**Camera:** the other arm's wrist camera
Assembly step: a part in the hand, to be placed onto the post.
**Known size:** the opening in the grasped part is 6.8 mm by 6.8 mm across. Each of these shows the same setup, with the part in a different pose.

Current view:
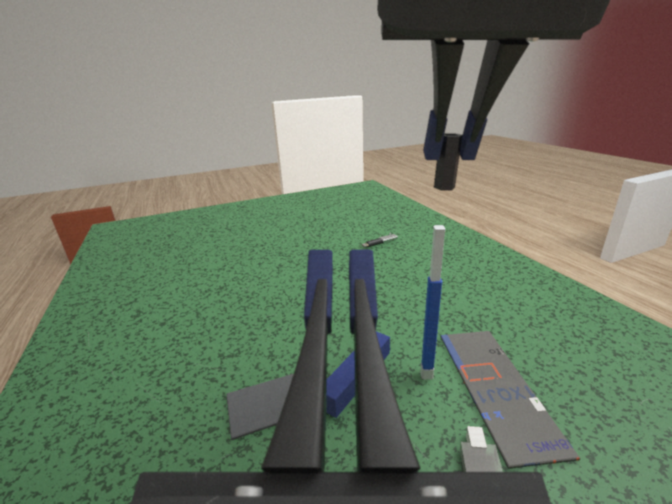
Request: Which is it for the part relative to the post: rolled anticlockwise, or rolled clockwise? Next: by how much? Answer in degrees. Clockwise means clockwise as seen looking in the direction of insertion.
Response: 1° clockwise
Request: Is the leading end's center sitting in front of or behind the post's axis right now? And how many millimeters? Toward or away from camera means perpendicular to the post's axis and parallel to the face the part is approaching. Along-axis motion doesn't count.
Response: 4 mm in front
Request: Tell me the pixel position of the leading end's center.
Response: (444, 188)
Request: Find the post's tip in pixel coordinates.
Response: (439, 227)

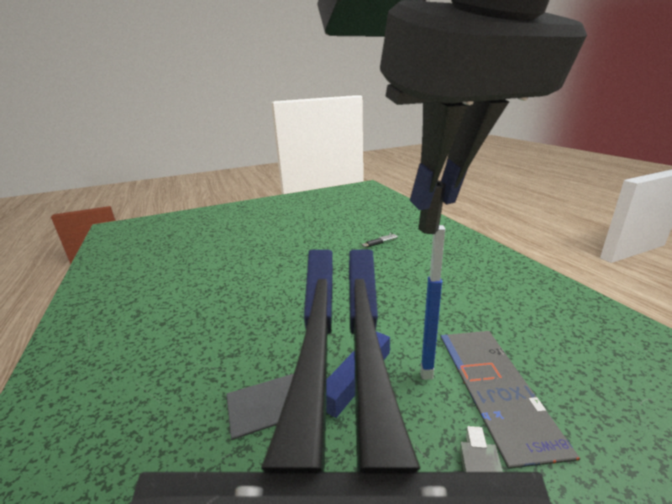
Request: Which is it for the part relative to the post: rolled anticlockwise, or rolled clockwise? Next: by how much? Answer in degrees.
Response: 4° clockwise
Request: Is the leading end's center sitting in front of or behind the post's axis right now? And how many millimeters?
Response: 7 mm in front
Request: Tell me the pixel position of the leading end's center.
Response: (428, 229)
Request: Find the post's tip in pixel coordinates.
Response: (439, 227)

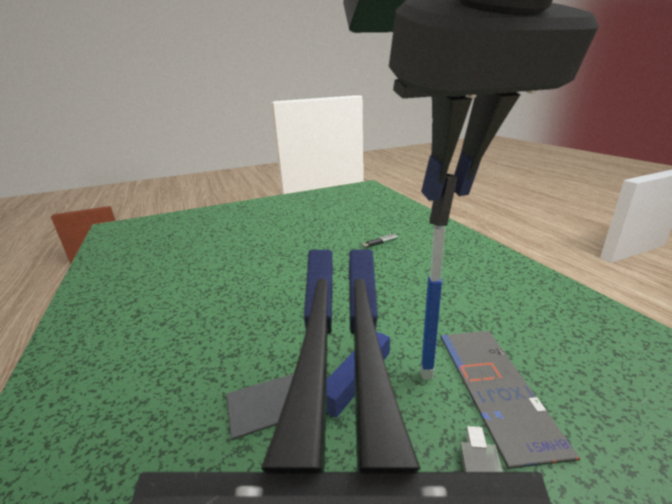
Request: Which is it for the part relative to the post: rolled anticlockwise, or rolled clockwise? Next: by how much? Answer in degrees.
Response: 18° anticlockwise
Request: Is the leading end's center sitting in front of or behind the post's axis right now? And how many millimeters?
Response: 1 mm in front
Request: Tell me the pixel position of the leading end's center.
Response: (438, 223)
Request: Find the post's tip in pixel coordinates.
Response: (439, 227)
